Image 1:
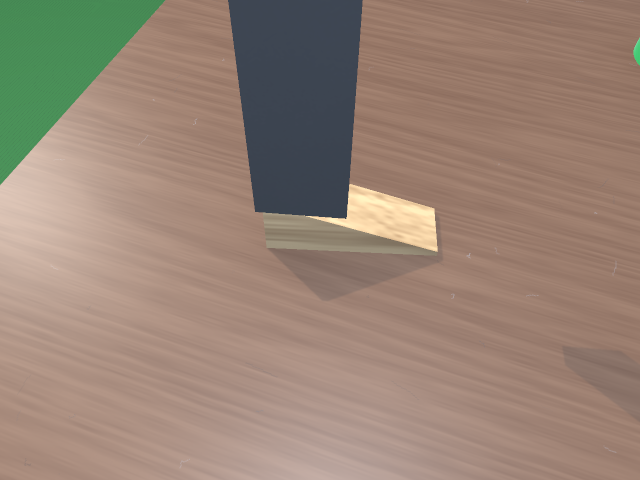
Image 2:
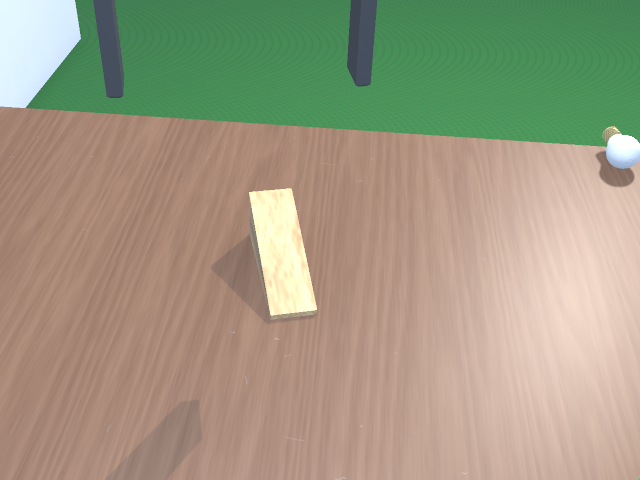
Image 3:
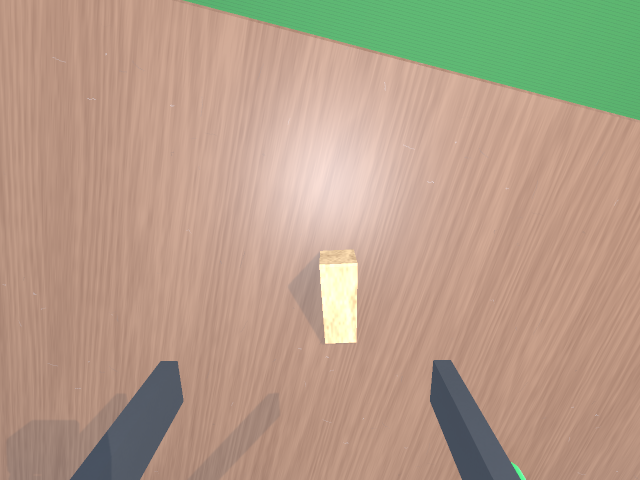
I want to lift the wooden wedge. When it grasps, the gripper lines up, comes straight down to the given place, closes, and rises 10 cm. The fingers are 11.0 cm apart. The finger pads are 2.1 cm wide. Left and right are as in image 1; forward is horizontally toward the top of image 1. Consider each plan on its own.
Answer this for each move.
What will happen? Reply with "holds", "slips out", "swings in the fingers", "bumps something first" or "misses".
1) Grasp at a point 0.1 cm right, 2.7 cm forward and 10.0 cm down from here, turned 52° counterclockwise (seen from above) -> slips out
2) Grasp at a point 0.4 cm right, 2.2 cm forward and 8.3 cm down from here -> misses
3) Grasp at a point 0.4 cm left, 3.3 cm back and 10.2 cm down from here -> bumps something first
